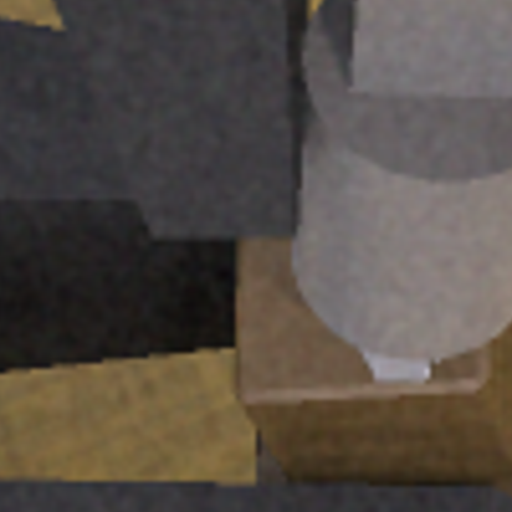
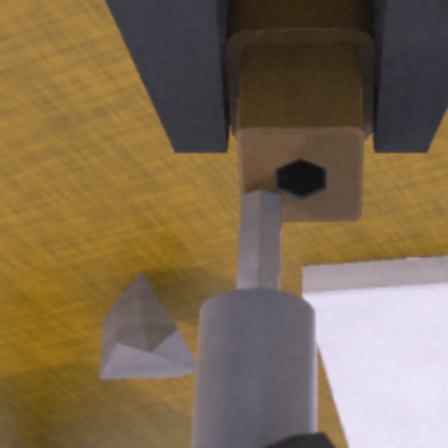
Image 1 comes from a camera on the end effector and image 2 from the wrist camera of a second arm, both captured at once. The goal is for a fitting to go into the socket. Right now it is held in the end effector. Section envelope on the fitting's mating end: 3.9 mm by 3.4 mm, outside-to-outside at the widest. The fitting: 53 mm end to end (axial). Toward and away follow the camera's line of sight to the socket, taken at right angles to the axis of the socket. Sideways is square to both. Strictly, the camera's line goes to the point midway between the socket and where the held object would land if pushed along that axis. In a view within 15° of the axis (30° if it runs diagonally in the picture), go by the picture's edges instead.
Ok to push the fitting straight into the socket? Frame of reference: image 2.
No. Swing the fitting's tail end 13 degrees to the near side, pivoting on its tip. Move the fitting 3.3 mm right and 2.1 mm to the near side. Then push it straight in.
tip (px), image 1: (401, 345)
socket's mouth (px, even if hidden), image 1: (360, 279)
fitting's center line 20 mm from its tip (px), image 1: (429, 154)
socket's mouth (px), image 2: (300, 179)
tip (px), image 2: (261, 200)
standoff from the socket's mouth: 0.5 mm
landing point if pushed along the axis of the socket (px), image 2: (261, 196)
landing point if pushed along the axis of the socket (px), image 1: (403, 350)
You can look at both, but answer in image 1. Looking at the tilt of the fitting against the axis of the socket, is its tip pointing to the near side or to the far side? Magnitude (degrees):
far side, 6 degrees
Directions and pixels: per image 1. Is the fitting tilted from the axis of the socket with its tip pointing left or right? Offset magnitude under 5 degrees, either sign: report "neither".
left
